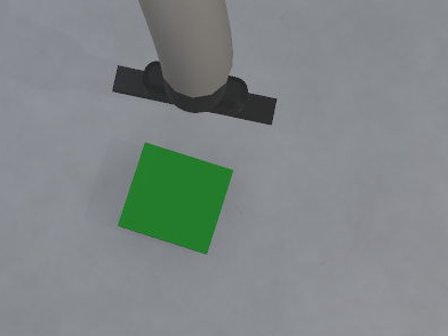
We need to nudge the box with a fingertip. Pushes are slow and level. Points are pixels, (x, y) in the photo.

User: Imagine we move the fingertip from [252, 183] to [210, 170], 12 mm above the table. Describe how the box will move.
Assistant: It slides, and turns counterclockwise by about 25° (seen from above).
